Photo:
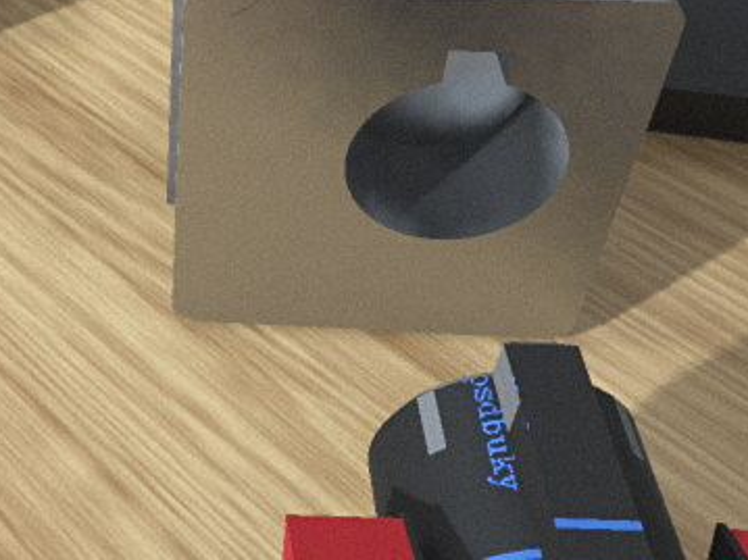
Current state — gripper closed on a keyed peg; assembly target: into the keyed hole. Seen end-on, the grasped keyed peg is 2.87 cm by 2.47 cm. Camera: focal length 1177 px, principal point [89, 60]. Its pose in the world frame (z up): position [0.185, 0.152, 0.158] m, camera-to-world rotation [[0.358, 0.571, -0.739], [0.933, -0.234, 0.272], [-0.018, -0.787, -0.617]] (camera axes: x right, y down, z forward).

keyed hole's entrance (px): [454, 164]
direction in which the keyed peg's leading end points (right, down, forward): [0.04, -0.63, 0.78]
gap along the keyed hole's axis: 3.43 cm
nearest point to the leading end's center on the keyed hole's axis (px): [513, 416]
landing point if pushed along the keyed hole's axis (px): [442, 189]
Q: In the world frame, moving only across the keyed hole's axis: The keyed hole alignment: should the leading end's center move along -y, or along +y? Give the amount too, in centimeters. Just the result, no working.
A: +y, 0.07 cm
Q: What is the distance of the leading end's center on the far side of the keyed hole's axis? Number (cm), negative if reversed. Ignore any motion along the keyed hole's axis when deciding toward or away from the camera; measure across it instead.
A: 0.36
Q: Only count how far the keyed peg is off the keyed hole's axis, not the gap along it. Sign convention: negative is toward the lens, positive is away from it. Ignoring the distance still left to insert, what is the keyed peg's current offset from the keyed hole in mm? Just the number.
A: 3.6
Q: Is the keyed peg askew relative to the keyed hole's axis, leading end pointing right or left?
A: left
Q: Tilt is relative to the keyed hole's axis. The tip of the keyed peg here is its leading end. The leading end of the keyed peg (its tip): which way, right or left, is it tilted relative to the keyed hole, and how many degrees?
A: Left, 2°
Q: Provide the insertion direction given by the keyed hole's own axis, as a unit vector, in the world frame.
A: [-0.90, 0.43, 0.00]
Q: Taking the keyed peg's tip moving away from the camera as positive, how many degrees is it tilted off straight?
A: -2°
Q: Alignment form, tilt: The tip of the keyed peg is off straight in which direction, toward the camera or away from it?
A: The tip is off straight by 2° toward the camera.
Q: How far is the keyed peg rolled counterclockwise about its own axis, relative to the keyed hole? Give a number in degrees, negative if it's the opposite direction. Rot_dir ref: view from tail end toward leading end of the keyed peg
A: -1
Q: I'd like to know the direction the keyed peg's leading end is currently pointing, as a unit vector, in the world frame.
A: [-0.92, 0.39, 0.01]
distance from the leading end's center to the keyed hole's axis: 0.41 cm
